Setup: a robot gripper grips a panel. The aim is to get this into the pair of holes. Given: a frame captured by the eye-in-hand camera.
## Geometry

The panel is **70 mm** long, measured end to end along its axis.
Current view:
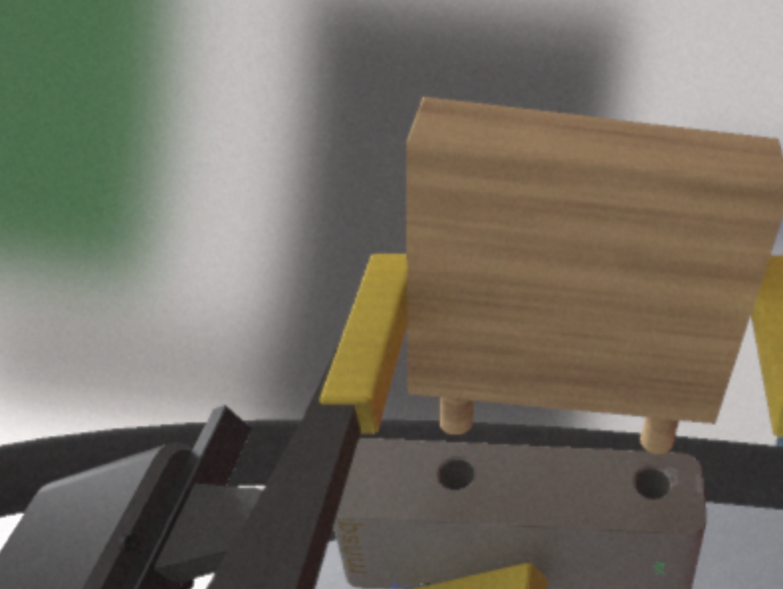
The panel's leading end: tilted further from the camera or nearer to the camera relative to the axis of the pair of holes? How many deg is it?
0°
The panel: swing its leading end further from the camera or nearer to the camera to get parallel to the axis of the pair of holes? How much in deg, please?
0°
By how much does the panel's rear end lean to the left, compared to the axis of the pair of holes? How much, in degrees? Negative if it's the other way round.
-4
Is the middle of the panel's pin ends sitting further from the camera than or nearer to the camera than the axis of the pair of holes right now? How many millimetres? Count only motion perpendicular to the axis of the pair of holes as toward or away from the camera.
2.7 mm further
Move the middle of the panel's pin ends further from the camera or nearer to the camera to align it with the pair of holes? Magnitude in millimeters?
2.7 mm nearer
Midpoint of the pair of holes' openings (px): (554, 477)
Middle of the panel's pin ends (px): (556, 432)
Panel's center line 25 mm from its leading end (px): (570, 345)
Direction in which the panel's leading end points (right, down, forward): [-0.12, 0.80, 0.59]
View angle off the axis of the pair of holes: 35°
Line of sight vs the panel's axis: 38°
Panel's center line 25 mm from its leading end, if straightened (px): (559, 344)
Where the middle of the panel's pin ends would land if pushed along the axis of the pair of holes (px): (555, 466)
